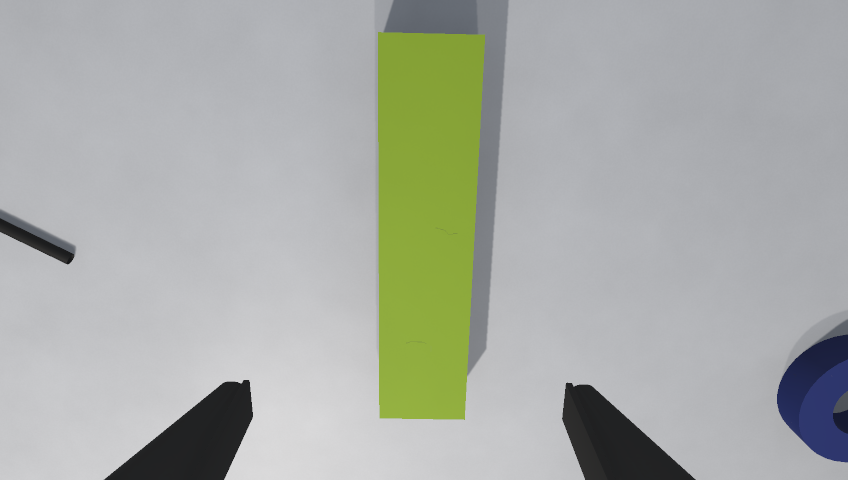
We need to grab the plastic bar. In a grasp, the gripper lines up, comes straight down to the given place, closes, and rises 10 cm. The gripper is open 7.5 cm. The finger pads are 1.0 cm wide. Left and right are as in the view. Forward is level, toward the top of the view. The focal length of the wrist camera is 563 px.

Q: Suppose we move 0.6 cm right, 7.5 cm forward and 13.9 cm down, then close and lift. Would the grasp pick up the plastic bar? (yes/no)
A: yes

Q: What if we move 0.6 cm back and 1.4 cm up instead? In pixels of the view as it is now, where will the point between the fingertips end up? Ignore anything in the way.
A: [406, 459]

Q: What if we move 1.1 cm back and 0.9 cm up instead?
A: [406, 464]

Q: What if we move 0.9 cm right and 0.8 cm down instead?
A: [443, 381]

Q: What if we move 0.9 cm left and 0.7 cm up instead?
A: [370, 416]

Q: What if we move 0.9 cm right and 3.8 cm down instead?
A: [441, 325]

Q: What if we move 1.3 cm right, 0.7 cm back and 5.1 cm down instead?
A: [452, 327]

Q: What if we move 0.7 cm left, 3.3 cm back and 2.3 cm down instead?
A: [388, 448]

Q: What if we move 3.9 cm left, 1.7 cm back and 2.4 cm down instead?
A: [277, 403]
